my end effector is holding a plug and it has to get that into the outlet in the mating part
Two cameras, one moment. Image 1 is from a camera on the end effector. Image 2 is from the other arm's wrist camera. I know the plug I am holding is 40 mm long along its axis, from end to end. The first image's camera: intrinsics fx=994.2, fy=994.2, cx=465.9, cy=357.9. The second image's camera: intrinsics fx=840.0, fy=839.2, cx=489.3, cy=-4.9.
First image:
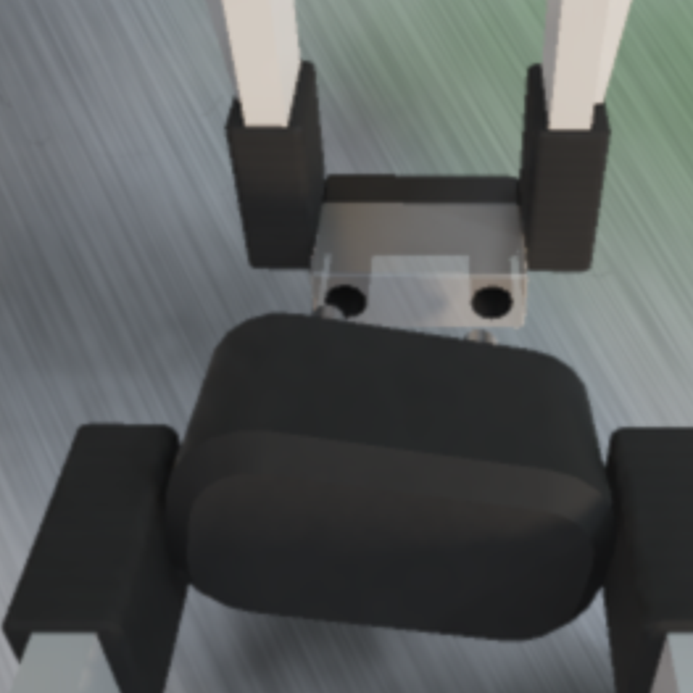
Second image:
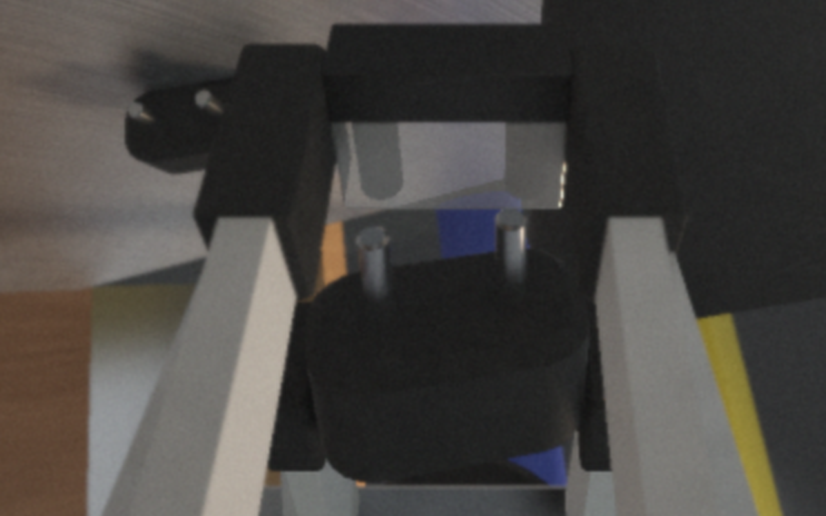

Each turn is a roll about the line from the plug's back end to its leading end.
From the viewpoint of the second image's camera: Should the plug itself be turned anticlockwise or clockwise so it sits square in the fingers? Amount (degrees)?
10.1° clockwise
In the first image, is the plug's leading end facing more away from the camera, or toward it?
Away
